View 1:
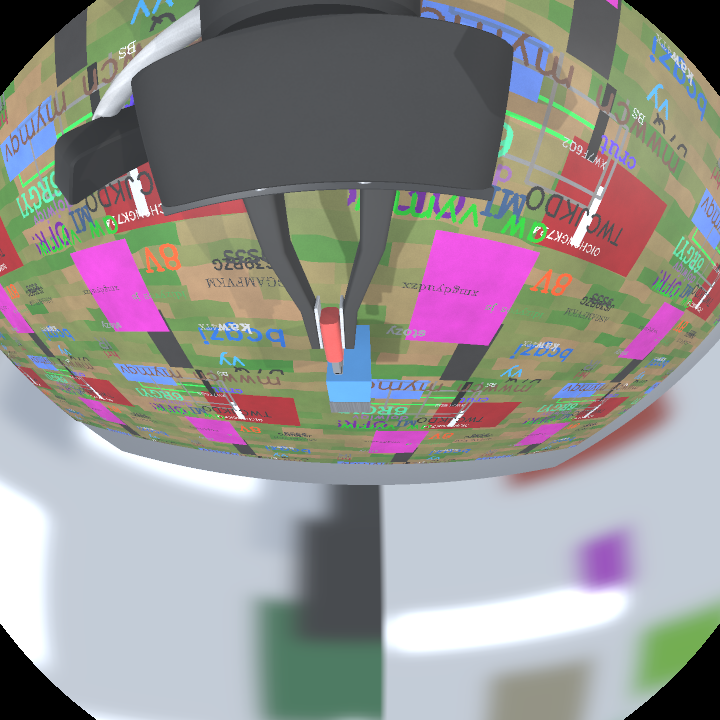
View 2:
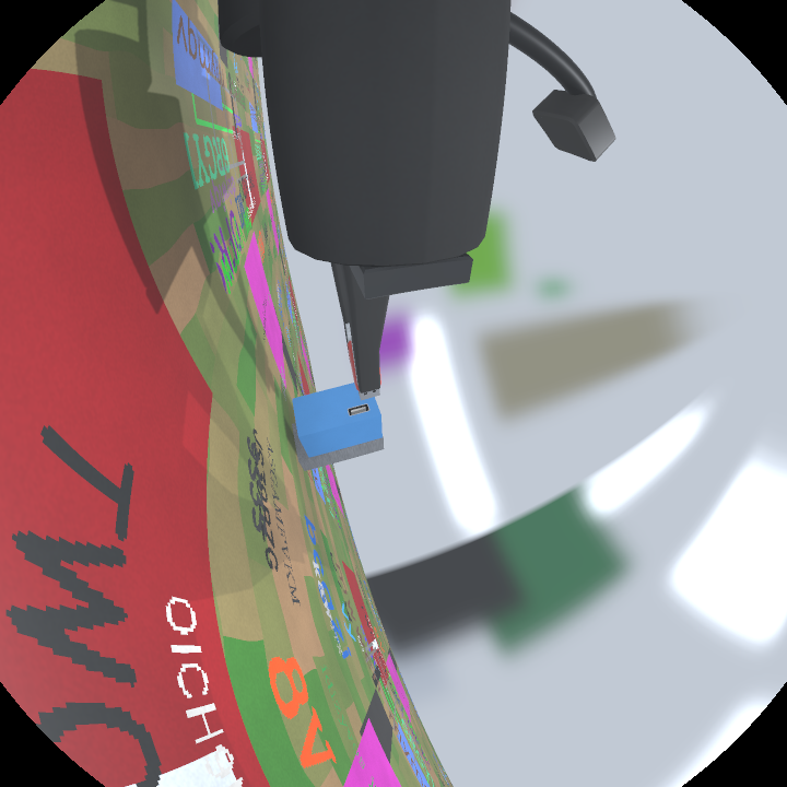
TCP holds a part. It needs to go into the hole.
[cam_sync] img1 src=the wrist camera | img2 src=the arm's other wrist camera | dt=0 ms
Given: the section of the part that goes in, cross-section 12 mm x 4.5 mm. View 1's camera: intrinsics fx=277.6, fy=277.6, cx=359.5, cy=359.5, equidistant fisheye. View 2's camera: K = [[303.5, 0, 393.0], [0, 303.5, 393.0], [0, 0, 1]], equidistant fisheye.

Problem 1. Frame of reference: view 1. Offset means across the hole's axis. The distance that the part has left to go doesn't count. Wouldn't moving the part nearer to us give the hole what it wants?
No
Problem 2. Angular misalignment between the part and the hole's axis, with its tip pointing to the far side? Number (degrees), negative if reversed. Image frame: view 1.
-2.5
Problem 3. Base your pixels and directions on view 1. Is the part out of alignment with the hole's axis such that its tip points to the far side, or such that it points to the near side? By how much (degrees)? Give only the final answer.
2.5° to the near side
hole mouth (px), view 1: (338, 366)
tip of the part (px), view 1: (337, 365)
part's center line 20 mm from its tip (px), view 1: (334, 344)
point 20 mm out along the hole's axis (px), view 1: (336, 347)
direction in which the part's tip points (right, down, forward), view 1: [0.04, 0.63, 0.77]
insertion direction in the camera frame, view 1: [0.00, 0.60, 0.80]
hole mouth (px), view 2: (358, 409)
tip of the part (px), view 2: (369, 395)
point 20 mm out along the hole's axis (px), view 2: (355, 389)
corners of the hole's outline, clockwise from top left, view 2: (347, 409), (367, 404), (369, 410), (349, 415)
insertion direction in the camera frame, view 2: [-0.01, 0.61, 0.79]
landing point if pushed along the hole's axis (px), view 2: (370, 406)
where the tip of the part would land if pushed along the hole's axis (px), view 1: (338, 375)
